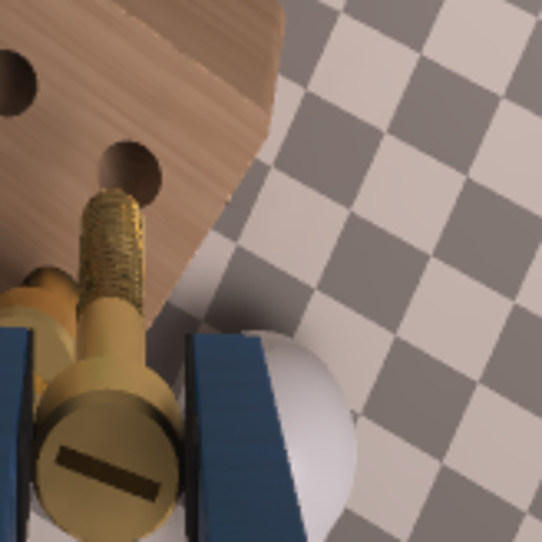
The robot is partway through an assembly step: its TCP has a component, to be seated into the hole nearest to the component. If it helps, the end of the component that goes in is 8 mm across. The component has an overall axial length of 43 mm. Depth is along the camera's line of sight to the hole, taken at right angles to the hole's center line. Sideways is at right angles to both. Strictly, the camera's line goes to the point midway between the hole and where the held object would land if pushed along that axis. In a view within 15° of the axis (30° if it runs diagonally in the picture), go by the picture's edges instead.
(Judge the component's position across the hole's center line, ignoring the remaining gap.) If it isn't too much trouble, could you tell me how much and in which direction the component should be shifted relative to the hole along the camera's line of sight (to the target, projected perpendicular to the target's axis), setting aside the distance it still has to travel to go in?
3 mm away from the camera

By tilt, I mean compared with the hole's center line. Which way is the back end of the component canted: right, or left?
It's canted right.
